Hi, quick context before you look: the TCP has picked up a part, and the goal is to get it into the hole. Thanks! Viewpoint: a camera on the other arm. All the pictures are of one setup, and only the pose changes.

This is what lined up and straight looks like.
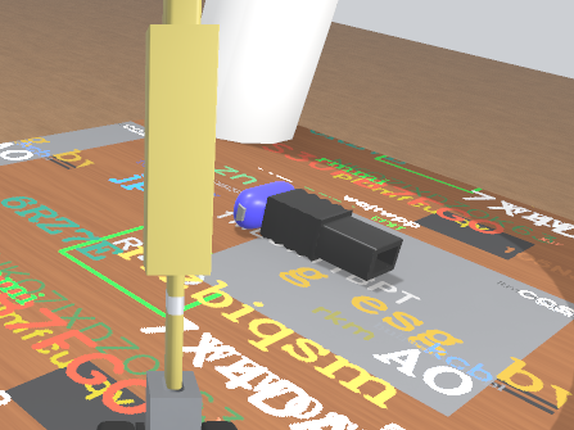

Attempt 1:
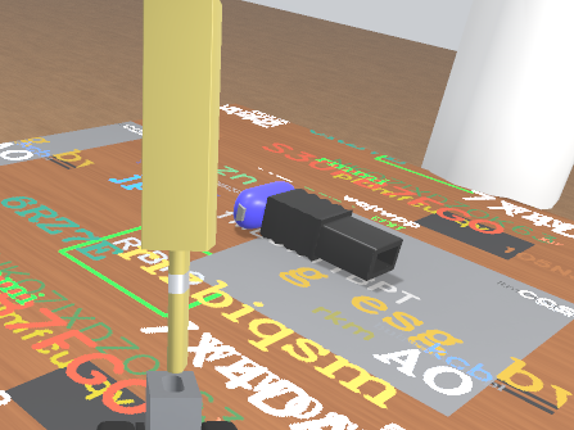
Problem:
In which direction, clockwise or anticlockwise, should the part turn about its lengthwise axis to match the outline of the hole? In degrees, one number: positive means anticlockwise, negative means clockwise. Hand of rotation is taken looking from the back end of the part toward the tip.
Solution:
15
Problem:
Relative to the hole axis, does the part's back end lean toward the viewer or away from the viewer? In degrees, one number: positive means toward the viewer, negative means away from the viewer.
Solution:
-4

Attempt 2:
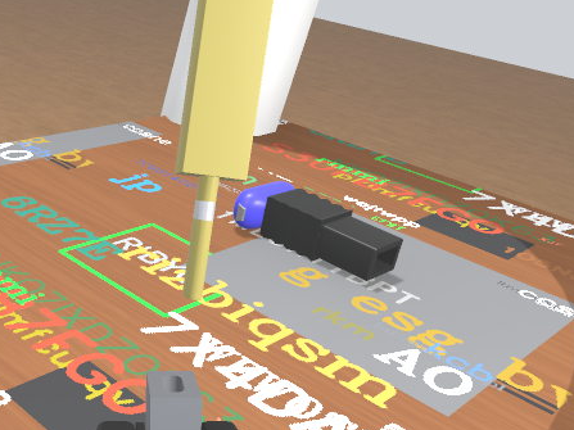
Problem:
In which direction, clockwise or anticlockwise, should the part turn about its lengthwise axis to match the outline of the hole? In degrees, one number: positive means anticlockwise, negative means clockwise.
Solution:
-1
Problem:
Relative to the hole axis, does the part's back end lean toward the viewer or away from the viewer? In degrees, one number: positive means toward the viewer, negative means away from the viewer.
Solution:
-7

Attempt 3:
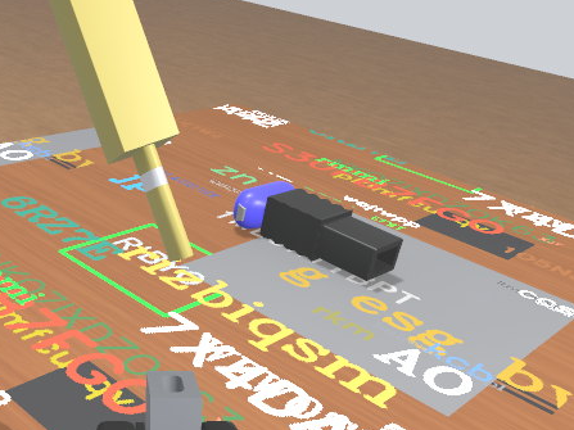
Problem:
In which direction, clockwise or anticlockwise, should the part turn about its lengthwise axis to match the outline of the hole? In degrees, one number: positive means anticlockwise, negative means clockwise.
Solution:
-16
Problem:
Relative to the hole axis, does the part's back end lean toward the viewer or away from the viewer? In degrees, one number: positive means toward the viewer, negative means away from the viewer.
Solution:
-7

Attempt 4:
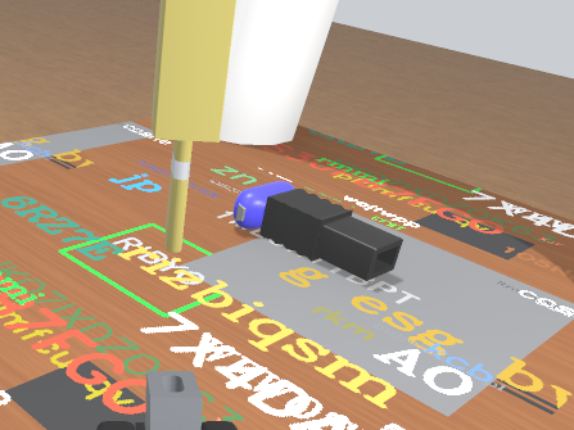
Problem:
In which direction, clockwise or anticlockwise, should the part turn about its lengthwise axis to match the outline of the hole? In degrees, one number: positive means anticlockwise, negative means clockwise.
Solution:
0
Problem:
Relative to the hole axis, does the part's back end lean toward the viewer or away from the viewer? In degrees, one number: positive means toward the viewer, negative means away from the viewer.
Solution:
13

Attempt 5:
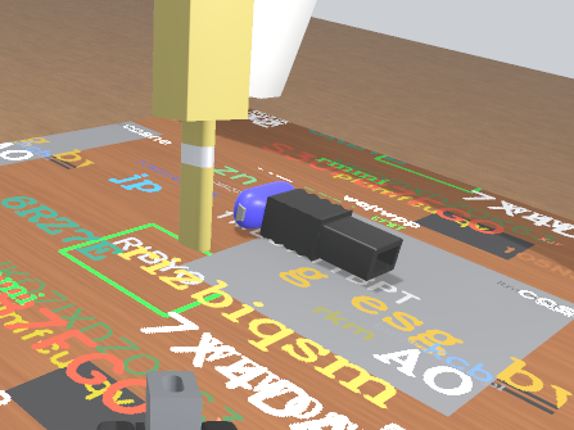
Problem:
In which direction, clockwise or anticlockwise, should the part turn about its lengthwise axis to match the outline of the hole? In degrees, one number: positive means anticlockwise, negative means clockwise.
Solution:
-23
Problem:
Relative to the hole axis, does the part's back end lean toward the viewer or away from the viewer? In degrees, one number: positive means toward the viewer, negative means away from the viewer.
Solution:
4

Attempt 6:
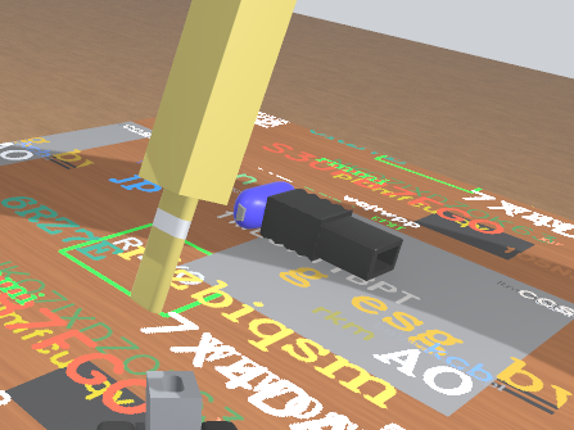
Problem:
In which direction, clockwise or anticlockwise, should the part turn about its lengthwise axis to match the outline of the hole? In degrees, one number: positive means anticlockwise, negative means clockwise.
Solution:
-32
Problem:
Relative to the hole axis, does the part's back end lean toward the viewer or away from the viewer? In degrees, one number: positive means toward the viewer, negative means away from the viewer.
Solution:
0

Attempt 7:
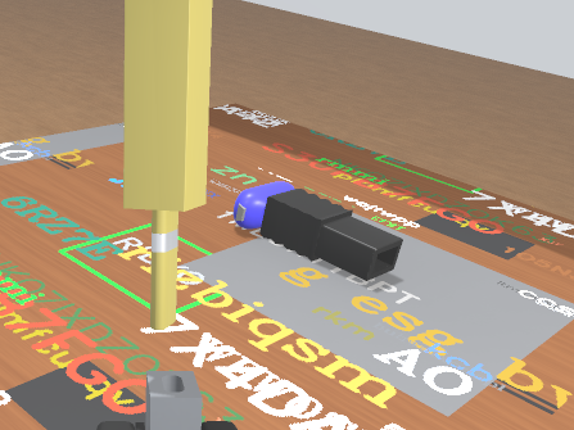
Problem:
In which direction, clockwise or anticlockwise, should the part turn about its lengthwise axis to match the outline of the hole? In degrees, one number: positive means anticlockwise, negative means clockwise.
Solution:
24
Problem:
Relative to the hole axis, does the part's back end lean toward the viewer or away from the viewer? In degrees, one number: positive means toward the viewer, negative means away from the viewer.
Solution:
0
